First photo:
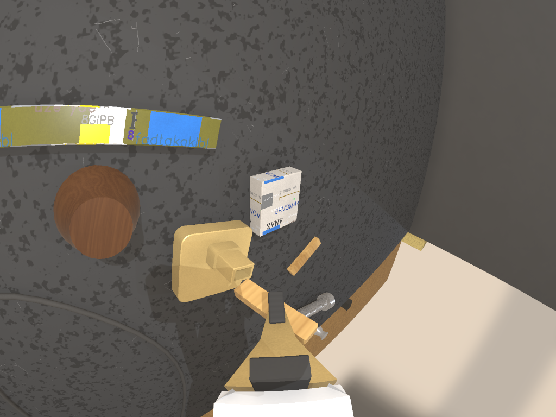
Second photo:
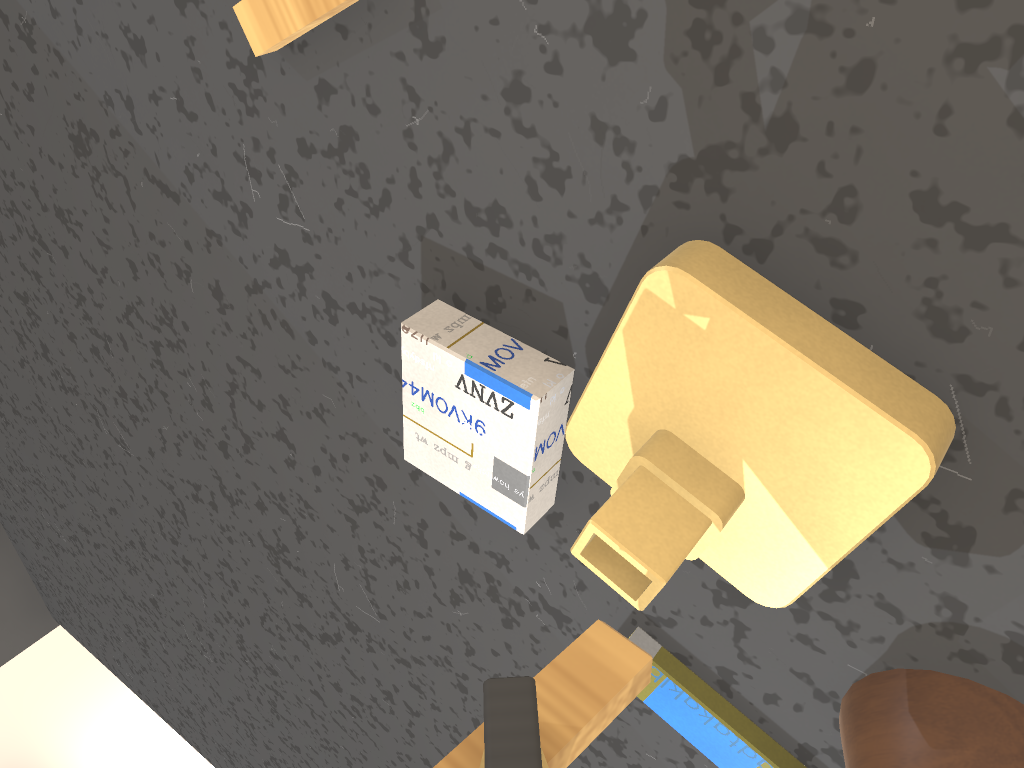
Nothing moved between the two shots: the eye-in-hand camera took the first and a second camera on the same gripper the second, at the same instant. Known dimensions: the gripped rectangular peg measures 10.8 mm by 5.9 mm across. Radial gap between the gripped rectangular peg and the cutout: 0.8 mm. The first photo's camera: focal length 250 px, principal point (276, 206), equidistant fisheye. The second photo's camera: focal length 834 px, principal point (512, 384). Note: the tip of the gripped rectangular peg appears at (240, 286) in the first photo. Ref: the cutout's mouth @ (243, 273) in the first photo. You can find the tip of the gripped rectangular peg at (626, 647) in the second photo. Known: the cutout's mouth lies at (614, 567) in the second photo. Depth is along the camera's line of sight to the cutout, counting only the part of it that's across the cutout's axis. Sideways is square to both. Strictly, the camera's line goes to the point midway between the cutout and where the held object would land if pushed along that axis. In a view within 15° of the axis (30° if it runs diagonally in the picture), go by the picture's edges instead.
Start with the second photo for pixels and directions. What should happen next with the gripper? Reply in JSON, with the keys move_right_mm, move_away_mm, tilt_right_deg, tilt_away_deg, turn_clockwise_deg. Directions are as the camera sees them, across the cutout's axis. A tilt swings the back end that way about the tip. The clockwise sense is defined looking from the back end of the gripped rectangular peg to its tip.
{"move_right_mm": -9.4, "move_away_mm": -0.6, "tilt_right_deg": 8, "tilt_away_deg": -2, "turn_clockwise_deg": 22}
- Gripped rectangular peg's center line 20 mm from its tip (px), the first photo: (268, 306)
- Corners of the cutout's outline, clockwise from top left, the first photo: (235, 270), (252, 266), (249, 276), (233, 281)
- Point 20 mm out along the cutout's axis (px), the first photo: (264, 293)
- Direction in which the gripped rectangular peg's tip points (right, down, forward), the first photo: [-0.77, -0.34, 0.54]
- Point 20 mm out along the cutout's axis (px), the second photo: (546, 648)
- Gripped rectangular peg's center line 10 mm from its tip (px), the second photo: (585, 687)
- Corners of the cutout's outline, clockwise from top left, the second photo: (593, 532), (652, 581), (635, 601), (579, 554)
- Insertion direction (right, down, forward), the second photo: [0.60, -0.48, 0.63]
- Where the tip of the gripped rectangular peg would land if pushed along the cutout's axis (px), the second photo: (658, 606)
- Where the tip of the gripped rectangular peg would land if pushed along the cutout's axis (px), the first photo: (230, 276)

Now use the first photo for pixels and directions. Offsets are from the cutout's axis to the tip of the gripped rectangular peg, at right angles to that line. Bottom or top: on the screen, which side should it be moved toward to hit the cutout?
top

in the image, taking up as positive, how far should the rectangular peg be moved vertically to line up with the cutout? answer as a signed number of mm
+6.4 mm
